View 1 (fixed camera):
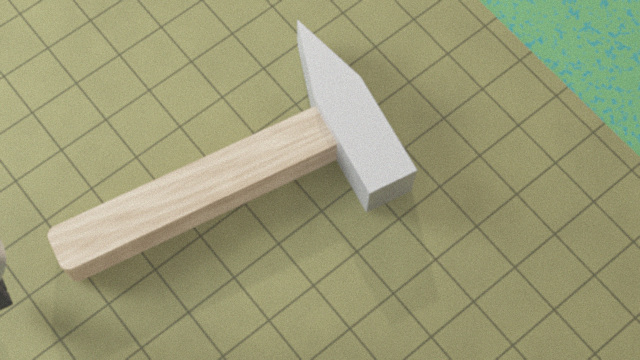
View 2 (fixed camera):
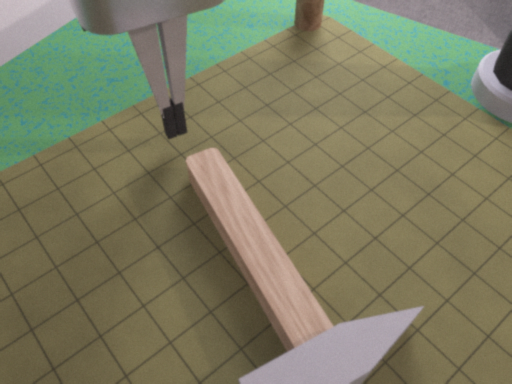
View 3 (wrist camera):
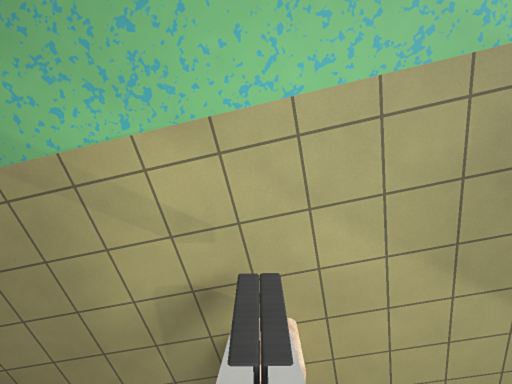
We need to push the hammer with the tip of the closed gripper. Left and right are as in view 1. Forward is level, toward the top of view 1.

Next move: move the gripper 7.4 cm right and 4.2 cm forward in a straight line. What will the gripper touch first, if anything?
The hammer
